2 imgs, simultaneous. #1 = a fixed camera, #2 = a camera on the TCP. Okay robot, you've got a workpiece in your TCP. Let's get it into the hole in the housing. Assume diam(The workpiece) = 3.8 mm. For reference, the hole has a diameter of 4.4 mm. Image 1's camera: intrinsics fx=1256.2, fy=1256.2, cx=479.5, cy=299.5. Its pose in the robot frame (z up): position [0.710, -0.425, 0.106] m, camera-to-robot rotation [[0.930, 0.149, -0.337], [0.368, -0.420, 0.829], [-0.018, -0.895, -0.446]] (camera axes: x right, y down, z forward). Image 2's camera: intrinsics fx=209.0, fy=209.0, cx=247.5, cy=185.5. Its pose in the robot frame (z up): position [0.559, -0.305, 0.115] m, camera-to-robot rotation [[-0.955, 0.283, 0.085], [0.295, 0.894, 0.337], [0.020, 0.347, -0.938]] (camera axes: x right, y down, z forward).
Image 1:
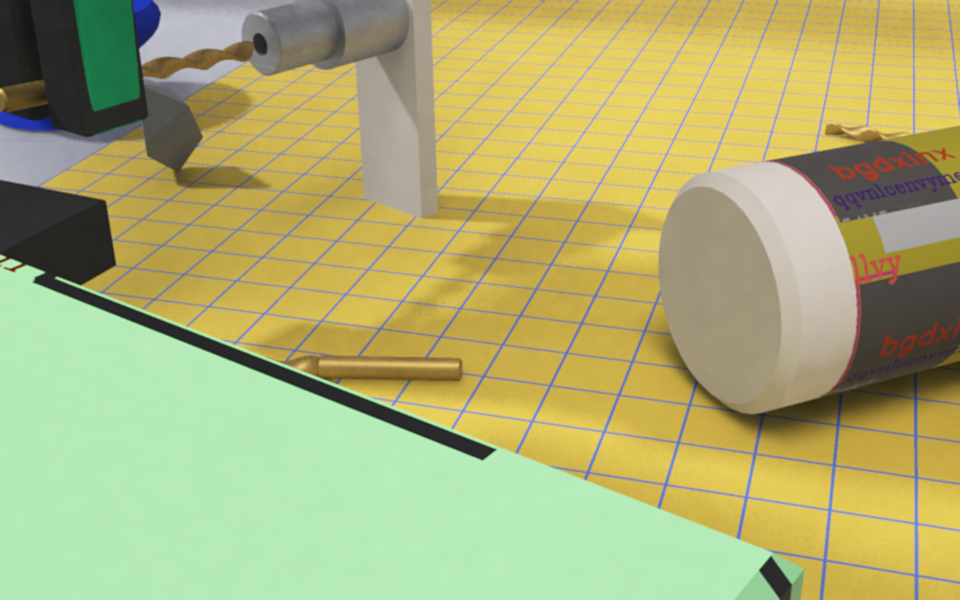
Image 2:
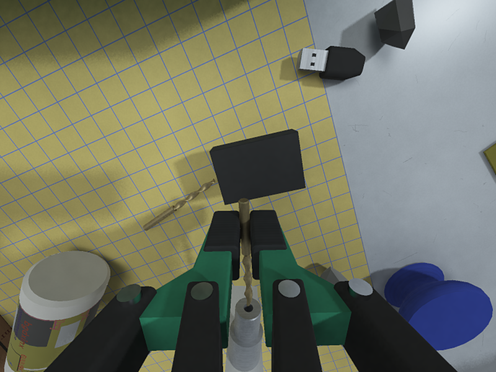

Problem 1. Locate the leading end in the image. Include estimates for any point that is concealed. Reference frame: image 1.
[250, 50]
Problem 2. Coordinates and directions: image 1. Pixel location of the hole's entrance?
[260, 44]
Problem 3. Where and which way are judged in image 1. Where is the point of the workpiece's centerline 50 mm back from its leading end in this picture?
[20, 96]
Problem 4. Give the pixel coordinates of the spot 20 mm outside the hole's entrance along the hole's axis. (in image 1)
[172, 67]
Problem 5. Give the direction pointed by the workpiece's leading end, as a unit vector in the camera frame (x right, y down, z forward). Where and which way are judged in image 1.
[0.60, -0.30, 0.75]
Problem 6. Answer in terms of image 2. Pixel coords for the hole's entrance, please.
[248, 307]
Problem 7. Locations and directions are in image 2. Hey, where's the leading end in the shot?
[248, 302]
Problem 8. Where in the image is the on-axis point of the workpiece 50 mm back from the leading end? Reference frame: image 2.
[244, 209]
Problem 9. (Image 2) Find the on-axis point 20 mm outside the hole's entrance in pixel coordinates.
[251, 273]
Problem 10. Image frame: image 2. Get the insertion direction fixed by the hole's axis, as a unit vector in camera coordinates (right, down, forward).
[-0.07, 0.94, 0.34]
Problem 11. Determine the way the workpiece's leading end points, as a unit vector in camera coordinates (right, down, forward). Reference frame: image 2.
[0.03, 0.91, 0.42]
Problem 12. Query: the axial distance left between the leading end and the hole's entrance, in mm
2.5 mm
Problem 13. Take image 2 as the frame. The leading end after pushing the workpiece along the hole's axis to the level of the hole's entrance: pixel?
[248, 306]
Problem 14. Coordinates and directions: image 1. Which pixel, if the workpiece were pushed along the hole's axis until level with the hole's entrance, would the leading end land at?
[260, 47]
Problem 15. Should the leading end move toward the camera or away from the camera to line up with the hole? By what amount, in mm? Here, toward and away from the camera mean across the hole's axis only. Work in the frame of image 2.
toward, 0.6 mm
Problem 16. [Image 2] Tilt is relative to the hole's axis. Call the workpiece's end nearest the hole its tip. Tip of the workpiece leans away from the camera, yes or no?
Yes
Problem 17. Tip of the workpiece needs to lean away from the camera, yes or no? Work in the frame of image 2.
No
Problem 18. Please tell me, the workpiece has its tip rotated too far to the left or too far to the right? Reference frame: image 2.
Too far to the right.
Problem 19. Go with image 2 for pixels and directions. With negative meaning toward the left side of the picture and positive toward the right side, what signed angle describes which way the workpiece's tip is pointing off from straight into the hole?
+5°
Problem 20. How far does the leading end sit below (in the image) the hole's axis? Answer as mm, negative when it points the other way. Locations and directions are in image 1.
+0.6
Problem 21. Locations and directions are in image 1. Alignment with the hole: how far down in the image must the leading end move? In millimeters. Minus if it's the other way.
-0.6
